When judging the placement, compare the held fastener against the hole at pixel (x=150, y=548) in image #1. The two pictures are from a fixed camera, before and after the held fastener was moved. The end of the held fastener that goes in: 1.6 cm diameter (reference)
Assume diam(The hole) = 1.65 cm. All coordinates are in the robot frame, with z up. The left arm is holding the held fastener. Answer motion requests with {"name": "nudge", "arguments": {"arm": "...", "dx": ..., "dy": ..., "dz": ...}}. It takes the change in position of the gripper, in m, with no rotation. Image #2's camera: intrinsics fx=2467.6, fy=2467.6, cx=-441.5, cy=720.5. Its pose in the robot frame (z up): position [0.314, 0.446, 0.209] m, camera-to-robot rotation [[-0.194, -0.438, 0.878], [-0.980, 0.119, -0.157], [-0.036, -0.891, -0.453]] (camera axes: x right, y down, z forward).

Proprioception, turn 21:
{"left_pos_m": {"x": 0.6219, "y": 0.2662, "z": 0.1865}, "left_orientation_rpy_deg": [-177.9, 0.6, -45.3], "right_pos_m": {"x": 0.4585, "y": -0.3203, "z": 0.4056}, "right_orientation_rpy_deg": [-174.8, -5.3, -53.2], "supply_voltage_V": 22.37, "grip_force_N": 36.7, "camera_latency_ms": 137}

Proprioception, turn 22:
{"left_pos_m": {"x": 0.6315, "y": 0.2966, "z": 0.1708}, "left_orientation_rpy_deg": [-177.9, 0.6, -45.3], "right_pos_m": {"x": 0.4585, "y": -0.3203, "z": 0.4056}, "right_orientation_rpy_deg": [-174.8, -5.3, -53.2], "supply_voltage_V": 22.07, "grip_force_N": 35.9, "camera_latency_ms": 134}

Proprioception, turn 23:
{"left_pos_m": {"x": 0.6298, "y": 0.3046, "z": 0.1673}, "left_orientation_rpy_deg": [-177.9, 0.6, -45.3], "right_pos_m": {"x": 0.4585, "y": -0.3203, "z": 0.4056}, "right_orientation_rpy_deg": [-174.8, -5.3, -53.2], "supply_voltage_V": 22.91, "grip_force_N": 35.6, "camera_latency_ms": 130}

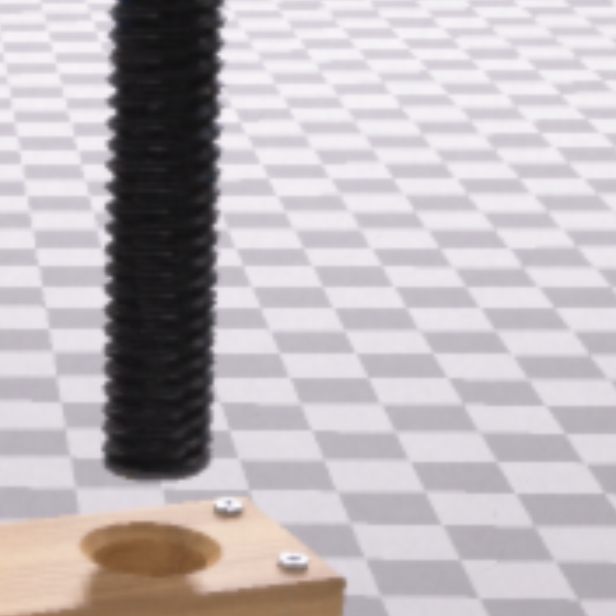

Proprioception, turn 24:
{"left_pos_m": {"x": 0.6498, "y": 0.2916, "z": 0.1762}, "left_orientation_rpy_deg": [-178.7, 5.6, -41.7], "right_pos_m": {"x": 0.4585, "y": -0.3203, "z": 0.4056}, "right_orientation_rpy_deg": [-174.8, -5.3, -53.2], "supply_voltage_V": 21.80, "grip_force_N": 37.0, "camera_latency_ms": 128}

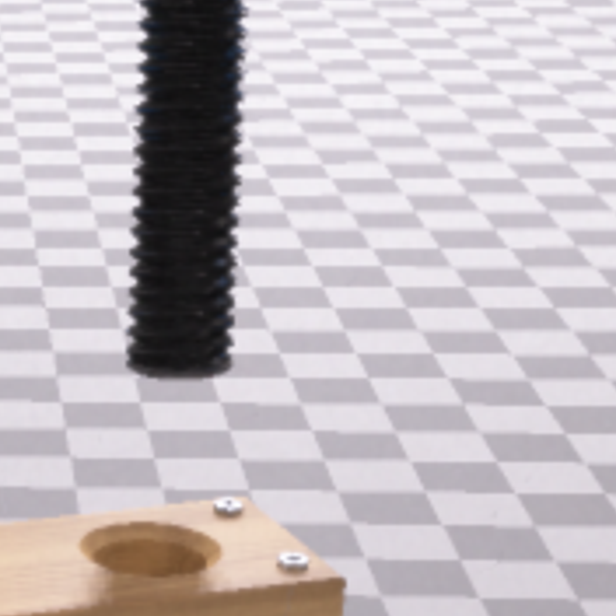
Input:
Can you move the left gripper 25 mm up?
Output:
{"name": "nudge", "arguments": {"arm": "left", "dx": 0.0000, "dy": 0.0000, "dz": 0.0250}}

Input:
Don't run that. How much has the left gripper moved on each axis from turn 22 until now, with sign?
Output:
{"x": 0.0183, "y": -0.0050, "z": 0.0054}
